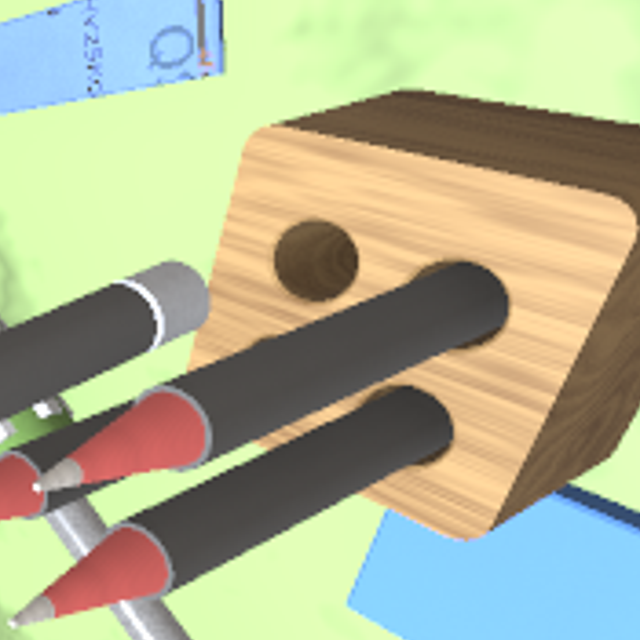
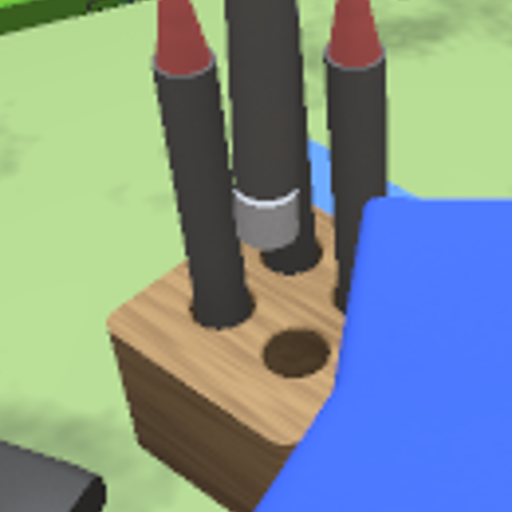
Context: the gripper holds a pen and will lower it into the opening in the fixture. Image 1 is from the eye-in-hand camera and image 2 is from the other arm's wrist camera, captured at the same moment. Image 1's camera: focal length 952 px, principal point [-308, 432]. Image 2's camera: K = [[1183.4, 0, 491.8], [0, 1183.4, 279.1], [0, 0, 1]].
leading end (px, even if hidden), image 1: [182, 294]
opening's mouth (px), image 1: [312, 262]
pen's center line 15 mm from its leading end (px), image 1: [92, 334]
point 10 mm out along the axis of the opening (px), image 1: [264, 279]
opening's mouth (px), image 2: [296, 351]
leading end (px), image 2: [267, 235]
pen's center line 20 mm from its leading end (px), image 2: [264, 122]
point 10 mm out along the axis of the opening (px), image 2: [292, 309]
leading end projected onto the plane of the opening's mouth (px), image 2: [281, 358]
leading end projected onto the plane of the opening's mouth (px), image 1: [323, 243]
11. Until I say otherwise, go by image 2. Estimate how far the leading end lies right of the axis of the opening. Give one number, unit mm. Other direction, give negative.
-3
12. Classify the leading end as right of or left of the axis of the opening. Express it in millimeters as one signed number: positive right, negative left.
-3
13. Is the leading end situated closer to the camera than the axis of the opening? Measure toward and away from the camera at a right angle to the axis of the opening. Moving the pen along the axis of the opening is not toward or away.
yes
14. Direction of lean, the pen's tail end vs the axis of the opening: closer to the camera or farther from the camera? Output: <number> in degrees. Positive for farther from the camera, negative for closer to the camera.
3
